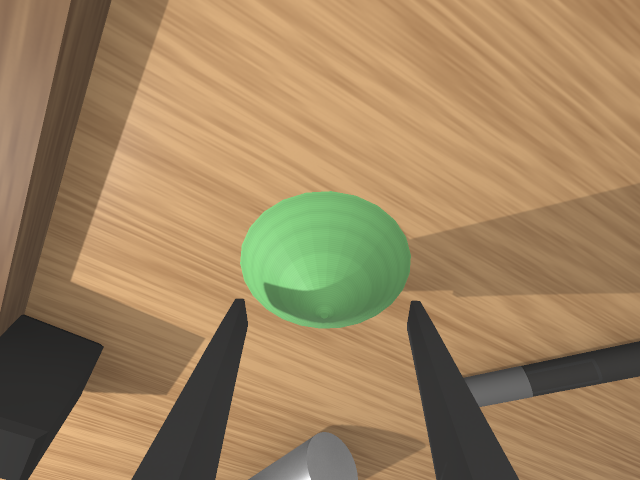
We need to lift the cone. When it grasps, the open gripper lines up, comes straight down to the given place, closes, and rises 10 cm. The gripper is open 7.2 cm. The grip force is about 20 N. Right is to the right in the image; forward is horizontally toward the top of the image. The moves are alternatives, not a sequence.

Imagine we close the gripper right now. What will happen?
It slips out of the fingers as they lift.

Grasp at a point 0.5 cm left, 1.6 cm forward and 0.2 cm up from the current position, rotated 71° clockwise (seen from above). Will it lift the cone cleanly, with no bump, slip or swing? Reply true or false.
false

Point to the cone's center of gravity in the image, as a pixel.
(324, 279)
